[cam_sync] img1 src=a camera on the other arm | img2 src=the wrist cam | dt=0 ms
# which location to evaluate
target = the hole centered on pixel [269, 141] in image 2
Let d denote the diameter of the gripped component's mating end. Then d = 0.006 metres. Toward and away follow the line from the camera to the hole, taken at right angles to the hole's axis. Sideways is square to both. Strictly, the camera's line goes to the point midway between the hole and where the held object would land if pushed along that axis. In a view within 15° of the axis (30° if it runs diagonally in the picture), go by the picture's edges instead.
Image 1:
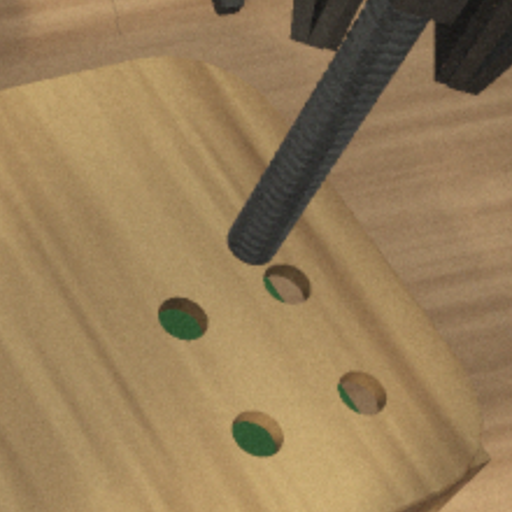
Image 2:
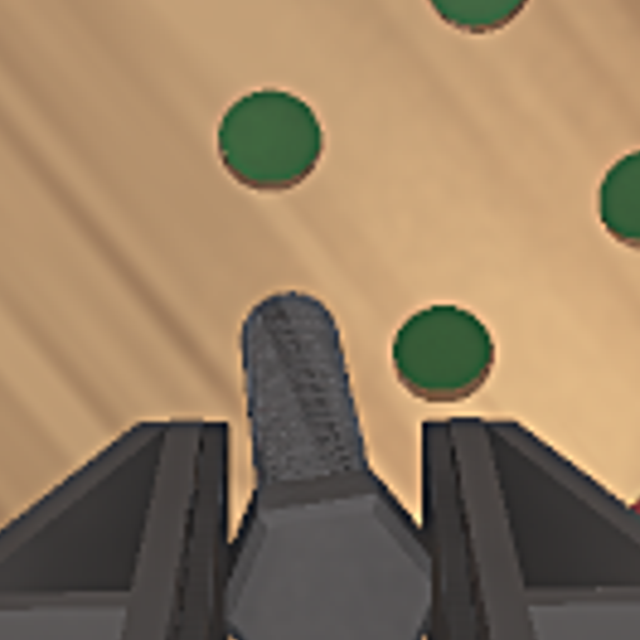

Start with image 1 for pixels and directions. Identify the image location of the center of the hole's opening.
(183, 318)
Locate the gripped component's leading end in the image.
(249, 246)
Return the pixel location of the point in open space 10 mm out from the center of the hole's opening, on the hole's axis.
(207, 270)
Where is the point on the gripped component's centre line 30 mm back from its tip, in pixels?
(379, 40)
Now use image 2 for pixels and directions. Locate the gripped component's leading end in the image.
(289, 337)
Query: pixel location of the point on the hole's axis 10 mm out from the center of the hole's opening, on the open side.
(267, 176)
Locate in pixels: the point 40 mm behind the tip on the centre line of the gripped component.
(332, 597)
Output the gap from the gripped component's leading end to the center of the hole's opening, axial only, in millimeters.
22.9 mm
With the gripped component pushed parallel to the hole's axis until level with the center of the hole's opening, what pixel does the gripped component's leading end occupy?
(292, 237)
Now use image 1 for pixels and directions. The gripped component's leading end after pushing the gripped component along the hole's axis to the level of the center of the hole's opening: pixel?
(188, 361)
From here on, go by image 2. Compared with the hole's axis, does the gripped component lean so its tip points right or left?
left
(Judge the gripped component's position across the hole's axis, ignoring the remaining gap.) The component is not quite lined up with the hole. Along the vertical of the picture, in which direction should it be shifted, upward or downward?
Upward
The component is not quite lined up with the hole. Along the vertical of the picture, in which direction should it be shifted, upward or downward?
Upward
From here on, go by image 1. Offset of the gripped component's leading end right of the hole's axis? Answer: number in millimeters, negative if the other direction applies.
3.2
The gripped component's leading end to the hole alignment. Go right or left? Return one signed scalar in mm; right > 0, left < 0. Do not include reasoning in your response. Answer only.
-3.2
